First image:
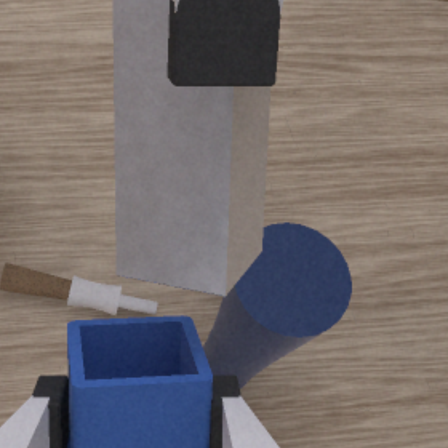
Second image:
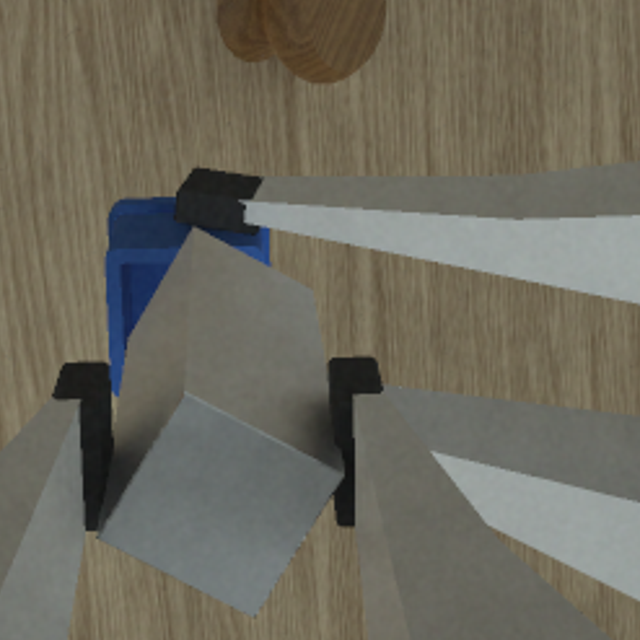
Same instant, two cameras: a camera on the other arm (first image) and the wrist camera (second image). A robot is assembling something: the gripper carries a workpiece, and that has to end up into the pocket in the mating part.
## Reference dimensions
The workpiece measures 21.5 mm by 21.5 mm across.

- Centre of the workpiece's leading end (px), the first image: (191, 263)
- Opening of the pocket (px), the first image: (136, 348)
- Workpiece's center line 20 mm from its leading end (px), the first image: (193, 164)
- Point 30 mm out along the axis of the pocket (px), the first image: (137, 211)
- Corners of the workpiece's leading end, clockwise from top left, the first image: (116, 276), (161, 234), (261, 252), (225, 297)
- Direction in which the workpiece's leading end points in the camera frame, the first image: [-0.01, 0.93, 0.37]
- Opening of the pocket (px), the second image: (186, 322)
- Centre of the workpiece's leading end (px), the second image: (220, 313)
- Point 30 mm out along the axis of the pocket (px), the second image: (179, 393)
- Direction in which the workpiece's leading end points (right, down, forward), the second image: [0.01, -0.21, 0.98]
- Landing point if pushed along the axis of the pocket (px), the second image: (221, 269)
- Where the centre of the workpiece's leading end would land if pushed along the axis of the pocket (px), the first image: (187, 362)
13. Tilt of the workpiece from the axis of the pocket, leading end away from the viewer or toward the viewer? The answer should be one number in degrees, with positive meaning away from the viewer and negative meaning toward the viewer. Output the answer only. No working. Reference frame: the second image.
-1
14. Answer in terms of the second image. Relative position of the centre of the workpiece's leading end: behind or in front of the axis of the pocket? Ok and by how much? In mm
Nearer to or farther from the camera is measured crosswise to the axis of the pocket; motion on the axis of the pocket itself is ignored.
10 mm in front
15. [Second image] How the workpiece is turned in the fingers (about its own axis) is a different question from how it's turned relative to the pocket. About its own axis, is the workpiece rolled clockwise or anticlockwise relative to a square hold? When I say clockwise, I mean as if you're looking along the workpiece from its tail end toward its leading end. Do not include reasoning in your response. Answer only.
Clockwise
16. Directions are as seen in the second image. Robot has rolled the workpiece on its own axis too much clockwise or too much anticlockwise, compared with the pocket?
clockwise
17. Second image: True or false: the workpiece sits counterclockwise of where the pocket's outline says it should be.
False.
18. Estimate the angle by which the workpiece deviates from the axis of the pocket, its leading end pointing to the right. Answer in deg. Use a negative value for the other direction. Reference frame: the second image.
-1
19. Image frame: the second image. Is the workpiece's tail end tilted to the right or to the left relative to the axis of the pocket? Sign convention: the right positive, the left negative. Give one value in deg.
1
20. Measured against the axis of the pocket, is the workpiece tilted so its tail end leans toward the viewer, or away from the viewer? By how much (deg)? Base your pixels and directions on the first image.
1° toward
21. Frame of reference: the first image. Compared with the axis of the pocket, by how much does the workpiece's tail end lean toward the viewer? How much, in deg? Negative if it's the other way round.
1
